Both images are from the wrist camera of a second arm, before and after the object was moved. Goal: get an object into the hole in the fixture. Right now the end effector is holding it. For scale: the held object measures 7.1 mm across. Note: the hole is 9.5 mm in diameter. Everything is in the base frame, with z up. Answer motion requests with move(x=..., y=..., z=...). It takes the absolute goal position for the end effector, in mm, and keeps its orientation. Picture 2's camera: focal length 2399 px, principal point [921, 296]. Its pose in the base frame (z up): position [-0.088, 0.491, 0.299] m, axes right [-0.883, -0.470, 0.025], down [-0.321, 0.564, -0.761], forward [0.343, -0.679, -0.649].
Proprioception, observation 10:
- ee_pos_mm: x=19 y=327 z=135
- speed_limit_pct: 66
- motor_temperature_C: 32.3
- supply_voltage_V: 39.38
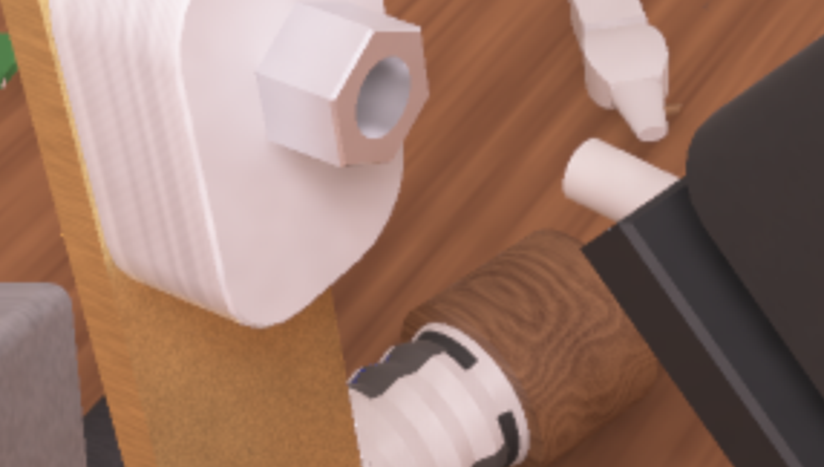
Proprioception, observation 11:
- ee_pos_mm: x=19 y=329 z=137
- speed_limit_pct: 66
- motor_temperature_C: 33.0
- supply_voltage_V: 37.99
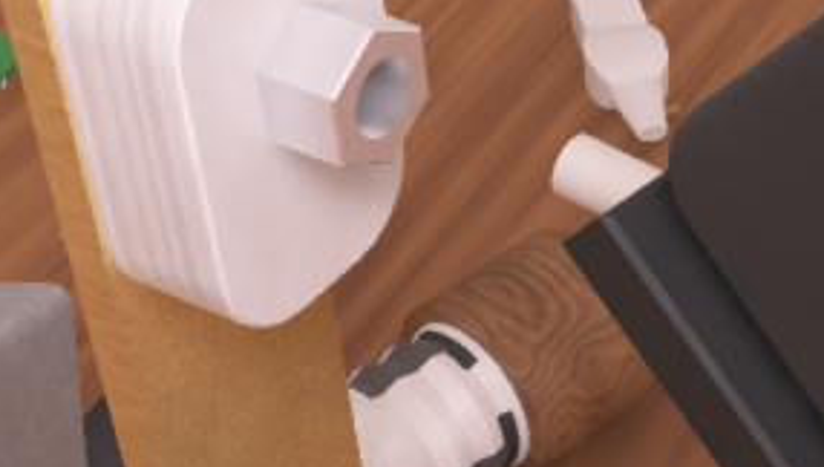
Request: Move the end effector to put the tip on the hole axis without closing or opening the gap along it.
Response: move(x=19, y=329, z=137)
